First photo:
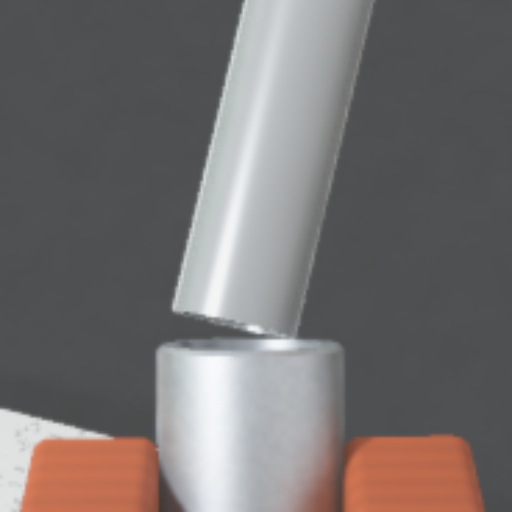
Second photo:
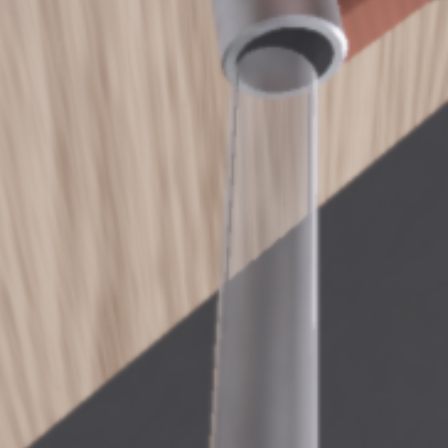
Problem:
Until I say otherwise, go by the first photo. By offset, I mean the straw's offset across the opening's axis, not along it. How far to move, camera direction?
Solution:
2 mm toward the camera.

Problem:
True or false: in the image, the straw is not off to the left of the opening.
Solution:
False

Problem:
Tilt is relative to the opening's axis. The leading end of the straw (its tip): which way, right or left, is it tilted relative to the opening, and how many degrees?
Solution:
Left, 14°

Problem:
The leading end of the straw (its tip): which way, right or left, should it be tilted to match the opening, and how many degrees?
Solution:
Right, 14°

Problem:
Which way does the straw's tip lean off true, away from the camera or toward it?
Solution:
Toward

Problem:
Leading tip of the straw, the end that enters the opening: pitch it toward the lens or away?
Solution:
Away
